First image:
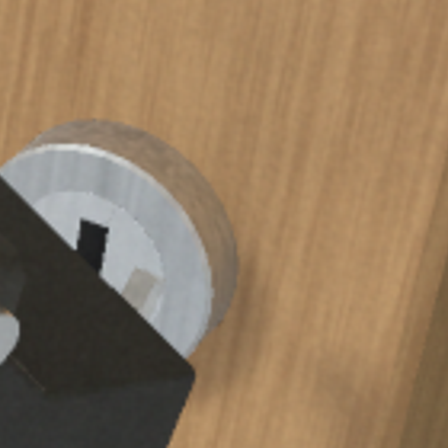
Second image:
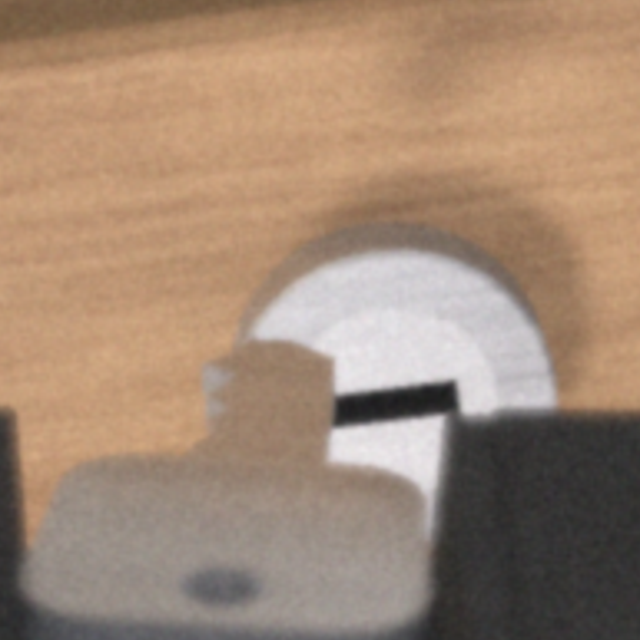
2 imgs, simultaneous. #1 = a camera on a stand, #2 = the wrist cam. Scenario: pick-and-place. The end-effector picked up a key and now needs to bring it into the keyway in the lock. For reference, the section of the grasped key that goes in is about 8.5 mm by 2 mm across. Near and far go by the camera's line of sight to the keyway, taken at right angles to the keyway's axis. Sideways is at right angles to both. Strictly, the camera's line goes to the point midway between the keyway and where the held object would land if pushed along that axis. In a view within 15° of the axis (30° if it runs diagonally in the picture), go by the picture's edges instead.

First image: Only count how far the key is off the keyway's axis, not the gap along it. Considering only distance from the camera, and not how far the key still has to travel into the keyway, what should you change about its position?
Move it farther from the camera
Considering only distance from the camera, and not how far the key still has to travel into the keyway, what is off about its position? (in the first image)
It is too close to the camera
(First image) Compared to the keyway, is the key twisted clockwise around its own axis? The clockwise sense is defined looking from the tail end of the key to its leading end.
Yes
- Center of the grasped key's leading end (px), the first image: (150, 286)
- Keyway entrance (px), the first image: (87, 267)
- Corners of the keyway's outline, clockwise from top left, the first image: (81, 217), (109, 228), (93, 316), (66, 305)
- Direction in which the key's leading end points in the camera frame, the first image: [0.45, -0.39, 0.81]
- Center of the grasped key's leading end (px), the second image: (270, 354)
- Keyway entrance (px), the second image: (393, 404)
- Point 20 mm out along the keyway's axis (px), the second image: (418, 553)
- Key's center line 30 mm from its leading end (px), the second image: (232, 560)
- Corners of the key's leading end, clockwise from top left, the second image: (251, 338), (290, 340), (290, 369), (250, 367)
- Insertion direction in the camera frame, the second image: [0.01, -0.24, 0.97]
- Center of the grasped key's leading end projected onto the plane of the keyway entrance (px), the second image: (268, 290)
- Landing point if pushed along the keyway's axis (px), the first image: (204, 233)
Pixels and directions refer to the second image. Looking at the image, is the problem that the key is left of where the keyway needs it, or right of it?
It's left of it.
